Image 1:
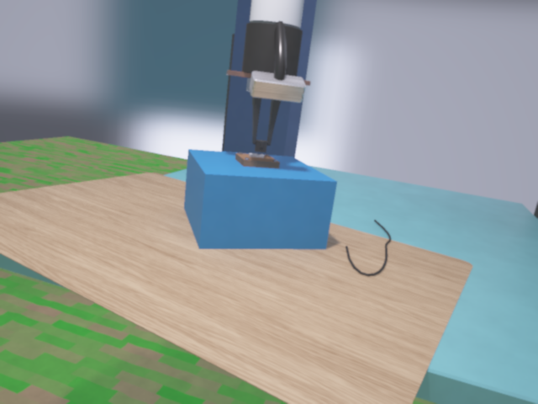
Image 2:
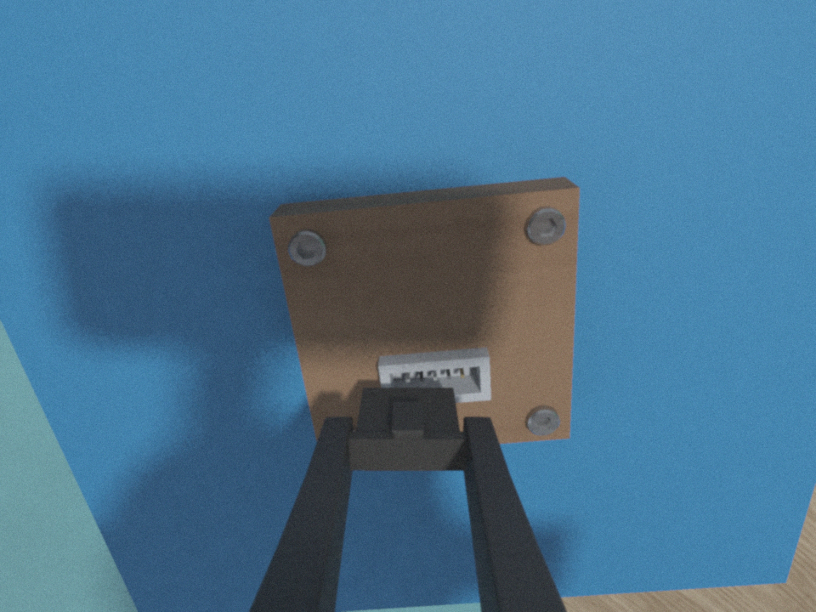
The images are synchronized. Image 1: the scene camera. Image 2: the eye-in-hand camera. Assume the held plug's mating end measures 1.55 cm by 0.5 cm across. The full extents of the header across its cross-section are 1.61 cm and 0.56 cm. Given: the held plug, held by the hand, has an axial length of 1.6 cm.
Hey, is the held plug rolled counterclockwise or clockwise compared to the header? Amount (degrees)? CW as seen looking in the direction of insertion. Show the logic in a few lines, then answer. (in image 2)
Across its leading end, its midline runs from [363, 399] to [452, 399]
Matched to the header, that would run from [363, 403] to [452, 395]
So it's rolled about 6° clockwise
=> 6° clockwise
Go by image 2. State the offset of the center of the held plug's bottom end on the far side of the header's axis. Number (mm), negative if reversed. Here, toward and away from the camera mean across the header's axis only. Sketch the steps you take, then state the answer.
Image 2: leading end at [408, 399], header at [435, 383]
Image 1: leading end at [260, 151], header at [256, 154]
Let g be the gap along the axis, d the offset away from image 2's camera, and s the offset to the right in image 2
s ≈ -5.0 mm
In image 2 it looks 2.3 mm out along the axis: 0.55 g + 0.83 d + 0.04 s = 2.3
In image 1 it looks 4.0 mm out along the axis: 0.99 g + 0.15 d - 0.04 s = 4.0
Solving: g = 3.8 mm, d = 0.5 mm
=> 0.5
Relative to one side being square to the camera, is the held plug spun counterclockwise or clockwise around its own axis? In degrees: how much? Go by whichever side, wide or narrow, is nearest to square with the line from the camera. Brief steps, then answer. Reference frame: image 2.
Across its leading end, its midline runs from [363, 399] to [452, 399]
Square to the camera, that would run from [363, 399] to [452, 399]
So it's rolled about 0°
=> 0°
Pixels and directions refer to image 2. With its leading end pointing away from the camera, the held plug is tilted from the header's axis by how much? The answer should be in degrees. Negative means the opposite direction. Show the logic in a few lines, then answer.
If it were straight, the held plug would be seen about 35° from end-on
It's seen about 31° from end-on
Its rear end leans 35 - 31 = 4° toward the camera, so its leading end points away from the camera
=> 4
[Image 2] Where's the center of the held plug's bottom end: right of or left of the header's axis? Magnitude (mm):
5.0 mm left
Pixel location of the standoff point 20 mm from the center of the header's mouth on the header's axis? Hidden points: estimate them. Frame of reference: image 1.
[258, 139]
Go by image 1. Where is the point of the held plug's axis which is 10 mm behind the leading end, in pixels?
[261, 144]
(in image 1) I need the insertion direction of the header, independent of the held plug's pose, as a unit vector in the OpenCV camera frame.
[-0.12, 0.96, 0.26]
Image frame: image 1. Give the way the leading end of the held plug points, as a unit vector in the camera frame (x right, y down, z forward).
[-0.14, 0.93, 0.33]
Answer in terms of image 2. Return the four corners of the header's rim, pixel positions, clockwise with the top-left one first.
[389, 373], [479, 366], [481, 392], [392, 399]
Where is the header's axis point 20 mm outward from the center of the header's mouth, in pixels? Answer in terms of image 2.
[442, 459]
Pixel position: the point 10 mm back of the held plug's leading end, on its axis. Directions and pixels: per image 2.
[408, 432]
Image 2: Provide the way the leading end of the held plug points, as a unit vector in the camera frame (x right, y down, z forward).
[0.00, -0.36, 0.93]
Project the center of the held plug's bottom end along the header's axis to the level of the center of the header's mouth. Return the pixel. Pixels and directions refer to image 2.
[408, 387]
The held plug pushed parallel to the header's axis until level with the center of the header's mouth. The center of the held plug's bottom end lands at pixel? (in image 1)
[259, 154]
